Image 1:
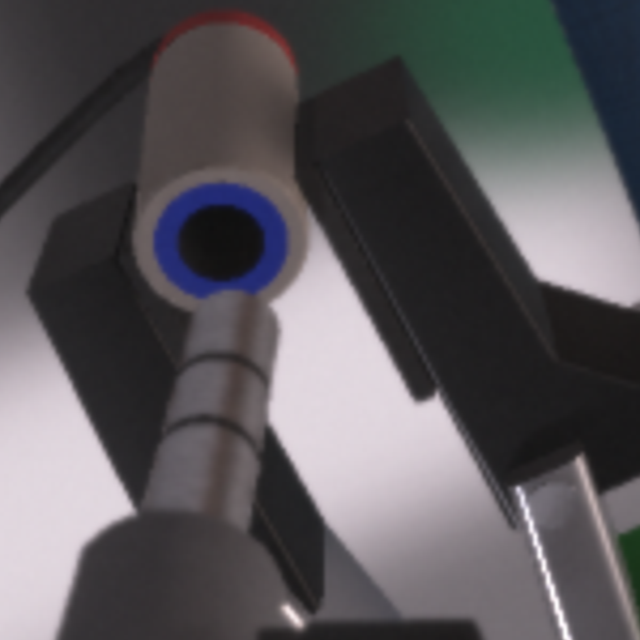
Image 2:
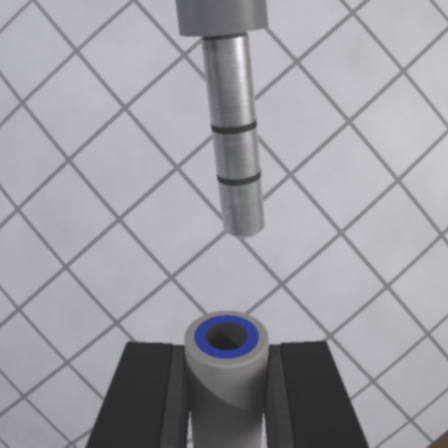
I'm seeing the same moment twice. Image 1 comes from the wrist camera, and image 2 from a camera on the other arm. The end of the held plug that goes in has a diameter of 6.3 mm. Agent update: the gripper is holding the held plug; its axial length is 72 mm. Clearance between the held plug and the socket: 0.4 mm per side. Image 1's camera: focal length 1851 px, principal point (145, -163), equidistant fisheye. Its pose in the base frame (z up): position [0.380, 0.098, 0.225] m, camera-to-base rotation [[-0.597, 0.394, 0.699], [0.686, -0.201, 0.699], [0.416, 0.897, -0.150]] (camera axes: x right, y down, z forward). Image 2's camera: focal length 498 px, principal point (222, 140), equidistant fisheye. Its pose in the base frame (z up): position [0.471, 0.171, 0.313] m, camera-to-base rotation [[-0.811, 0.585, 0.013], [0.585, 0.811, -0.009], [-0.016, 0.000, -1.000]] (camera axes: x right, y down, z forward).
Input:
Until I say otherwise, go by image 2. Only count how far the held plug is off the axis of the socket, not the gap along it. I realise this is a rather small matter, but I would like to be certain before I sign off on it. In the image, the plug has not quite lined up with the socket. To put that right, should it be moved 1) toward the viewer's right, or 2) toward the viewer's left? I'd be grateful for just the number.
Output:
2

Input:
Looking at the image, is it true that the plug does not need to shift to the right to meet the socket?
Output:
Yes

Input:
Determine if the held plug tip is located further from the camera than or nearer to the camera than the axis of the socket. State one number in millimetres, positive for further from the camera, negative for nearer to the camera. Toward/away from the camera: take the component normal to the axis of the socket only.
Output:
2.8

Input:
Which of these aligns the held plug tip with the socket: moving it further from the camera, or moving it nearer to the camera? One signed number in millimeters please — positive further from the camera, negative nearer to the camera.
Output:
-2.8

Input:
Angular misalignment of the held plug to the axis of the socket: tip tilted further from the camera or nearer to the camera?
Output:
nearer

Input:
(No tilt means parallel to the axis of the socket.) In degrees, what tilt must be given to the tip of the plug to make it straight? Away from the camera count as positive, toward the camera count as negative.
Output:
+2°
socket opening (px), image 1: (221, 242)
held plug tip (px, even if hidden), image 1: (236, 322)
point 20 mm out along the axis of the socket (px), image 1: (218, 373)
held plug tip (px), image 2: (244, 230)
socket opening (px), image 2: (226, 336)
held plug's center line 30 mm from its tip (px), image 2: (223, 29)
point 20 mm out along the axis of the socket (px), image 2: (226, 236)
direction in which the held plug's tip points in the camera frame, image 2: [0.10, 0.94, 0.33]
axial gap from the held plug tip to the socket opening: 19.2 mm
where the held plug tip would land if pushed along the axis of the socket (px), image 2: (242, 325)
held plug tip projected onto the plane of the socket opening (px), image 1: (236, 201)
